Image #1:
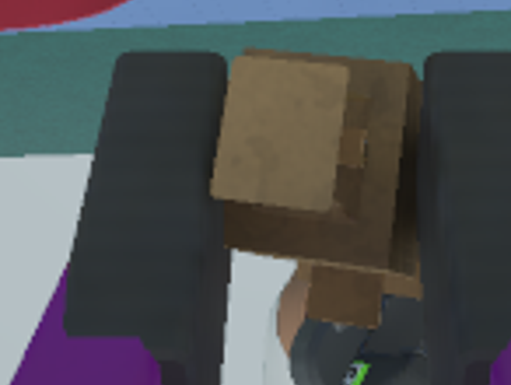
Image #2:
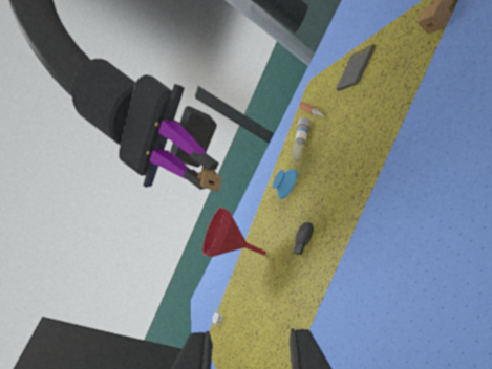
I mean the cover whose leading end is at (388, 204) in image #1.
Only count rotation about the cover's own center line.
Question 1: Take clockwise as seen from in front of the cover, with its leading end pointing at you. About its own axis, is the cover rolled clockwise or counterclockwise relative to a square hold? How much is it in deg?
Counterclockwise, 8 deg
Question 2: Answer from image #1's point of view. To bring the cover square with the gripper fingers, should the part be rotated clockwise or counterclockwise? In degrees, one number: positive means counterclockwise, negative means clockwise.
8
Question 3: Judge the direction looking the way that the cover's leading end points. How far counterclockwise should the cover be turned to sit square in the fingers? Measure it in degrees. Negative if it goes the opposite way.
8
